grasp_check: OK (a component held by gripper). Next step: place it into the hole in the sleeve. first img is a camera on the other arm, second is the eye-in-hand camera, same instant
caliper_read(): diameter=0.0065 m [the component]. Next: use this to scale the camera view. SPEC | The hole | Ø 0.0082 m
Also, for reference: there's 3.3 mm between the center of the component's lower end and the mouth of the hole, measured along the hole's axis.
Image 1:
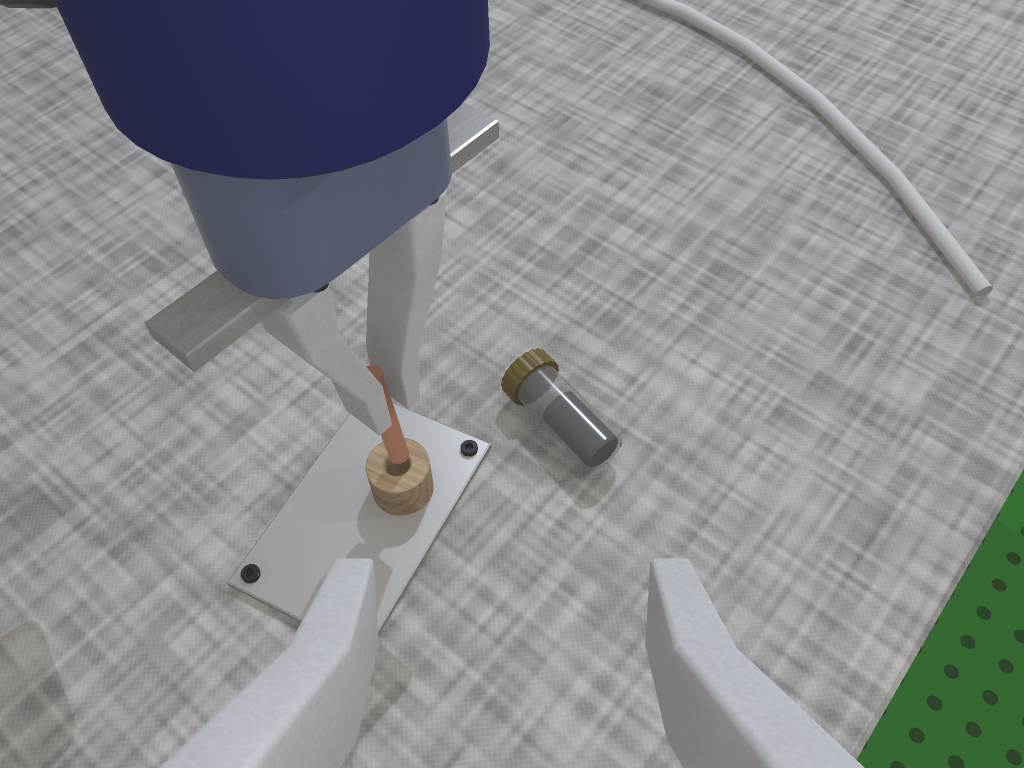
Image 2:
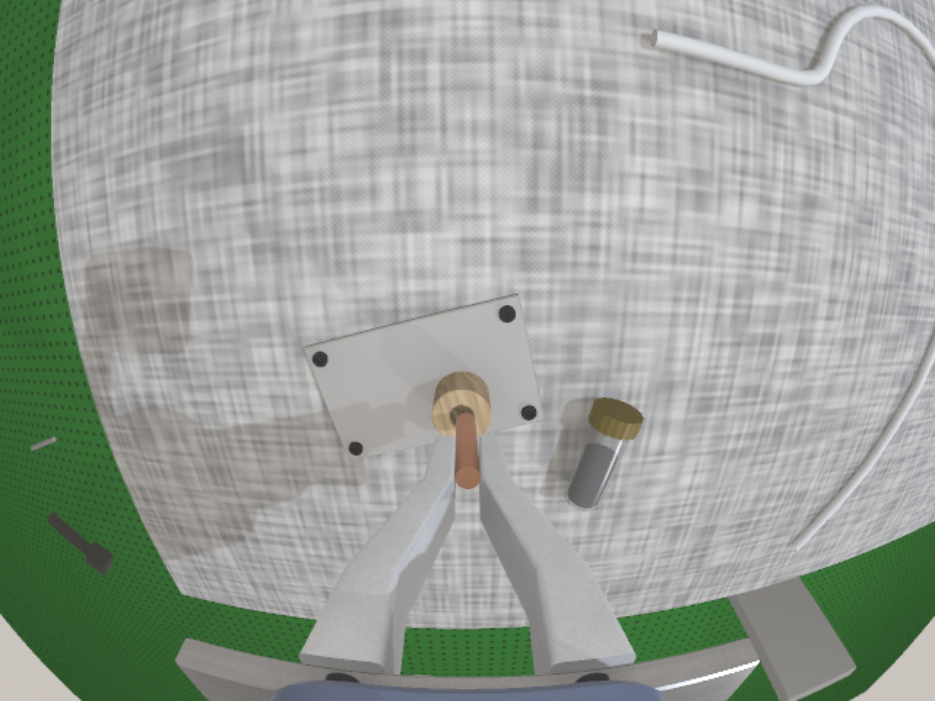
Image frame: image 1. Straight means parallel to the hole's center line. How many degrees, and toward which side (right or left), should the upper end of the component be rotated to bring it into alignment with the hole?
3.6° to the right
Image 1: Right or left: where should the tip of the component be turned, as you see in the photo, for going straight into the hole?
left
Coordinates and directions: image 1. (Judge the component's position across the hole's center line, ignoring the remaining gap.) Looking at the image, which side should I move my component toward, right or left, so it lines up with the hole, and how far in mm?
Left, 1 mm
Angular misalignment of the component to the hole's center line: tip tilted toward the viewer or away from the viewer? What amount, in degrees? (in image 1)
toward, 7.1 degrees
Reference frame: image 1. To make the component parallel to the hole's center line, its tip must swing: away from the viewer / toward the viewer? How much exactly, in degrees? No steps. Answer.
away, 7.1 degrees
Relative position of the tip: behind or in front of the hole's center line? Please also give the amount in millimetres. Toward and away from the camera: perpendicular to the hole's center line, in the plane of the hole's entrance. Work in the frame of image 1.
behind, 1 mm
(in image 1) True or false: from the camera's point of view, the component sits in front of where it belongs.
False
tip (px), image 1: x=399, y=455
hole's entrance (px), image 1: x=397, y=463
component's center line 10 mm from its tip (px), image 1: x=392, y=435
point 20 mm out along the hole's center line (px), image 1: x=389, y=429
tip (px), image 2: x=465, y=421
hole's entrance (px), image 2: x=461, y=416
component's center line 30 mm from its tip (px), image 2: x=467, y=462
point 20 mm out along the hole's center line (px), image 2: x=460, y=449
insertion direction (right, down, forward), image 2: [0.00, -0.35, 0.94]
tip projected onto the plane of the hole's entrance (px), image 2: x=465, y=416
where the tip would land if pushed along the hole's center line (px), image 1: x=400, y=460
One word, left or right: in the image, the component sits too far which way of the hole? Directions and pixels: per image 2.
right
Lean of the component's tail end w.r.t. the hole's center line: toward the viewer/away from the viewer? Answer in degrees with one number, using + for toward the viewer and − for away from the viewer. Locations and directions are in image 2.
7.9
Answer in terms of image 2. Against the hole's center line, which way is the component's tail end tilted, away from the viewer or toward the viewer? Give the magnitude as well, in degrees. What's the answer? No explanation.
toward, 7.9 degrees
